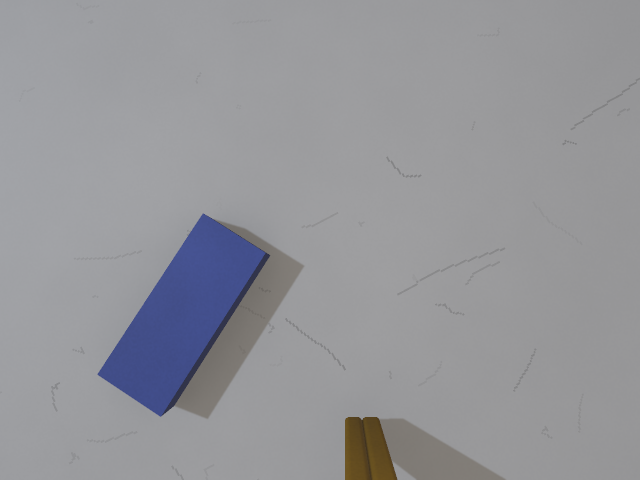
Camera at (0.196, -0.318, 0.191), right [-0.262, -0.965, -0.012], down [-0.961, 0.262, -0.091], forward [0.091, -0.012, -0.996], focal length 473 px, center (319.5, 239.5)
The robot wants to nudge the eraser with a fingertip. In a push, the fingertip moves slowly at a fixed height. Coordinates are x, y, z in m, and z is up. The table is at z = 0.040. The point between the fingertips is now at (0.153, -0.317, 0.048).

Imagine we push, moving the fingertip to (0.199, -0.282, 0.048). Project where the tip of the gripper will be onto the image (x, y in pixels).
(205, 306)

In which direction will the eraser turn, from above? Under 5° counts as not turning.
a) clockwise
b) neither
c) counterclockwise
c

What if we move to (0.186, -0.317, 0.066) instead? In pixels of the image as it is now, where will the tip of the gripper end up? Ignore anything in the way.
(332, 320)

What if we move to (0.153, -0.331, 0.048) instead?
(405, 415)

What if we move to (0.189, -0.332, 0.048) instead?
(375, 295)
